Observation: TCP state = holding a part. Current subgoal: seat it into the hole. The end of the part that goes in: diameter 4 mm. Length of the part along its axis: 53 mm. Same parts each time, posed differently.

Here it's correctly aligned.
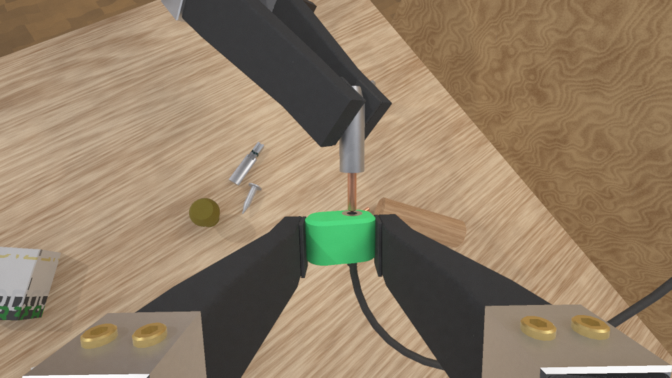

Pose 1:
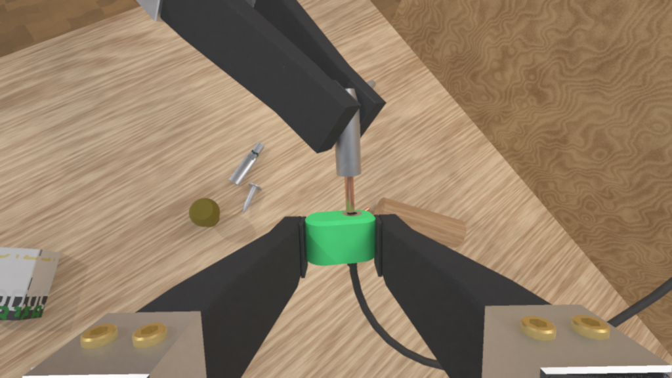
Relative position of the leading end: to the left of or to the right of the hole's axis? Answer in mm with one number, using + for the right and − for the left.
-0.7
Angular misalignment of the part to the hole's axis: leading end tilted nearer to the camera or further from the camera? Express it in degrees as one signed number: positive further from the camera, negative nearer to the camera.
5
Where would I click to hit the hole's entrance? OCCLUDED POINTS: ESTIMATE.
(352, 213)
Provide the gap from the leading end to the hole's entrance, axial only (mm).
0.3
